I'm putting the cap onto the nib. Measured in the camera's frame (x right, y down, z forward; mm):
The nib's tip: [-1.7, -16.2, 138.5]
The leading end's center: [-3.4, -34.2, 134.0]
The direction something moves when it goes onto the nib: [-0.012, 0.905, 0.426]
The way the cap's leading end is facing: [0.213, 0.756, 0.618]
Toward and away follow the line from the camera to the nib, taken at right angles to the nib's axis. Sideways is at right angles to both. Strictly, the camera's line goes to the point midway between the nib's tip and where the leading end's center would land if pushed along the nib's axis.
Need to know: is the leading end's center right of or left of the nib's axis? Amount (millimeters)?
Left, 1.9 mm

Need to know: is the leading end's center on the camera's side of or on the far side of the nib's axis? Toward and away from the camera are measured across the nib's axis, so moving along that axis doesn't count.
Far side

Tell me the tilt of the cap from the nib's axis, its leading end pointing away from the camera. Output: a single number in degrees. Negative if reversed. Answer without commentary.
14

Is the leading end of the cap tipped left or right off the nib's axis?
Right
